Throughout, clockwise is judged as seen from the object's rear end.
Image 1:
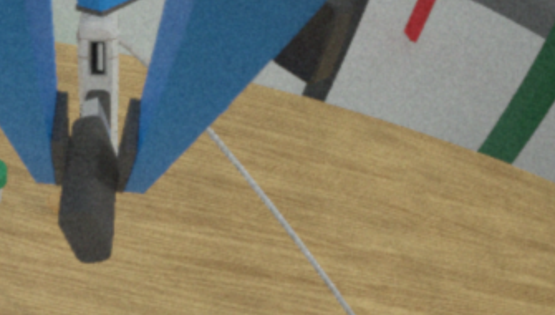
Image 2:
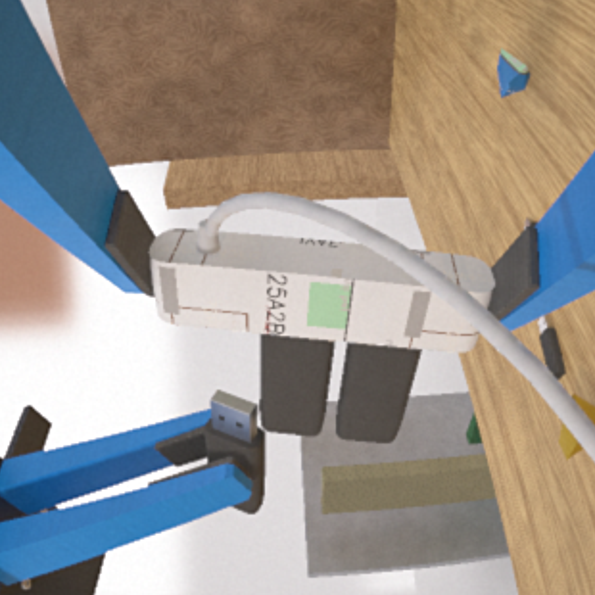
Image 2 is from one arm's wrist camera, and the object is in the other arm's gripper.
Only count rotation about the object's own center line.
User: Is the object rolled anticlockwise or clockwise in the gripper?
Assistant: anticlockwise

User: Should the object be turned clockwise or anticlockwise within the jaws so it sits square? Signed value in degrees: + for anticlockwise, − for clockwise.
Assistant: -24

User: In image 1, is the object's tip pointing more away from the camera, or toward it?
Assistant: away
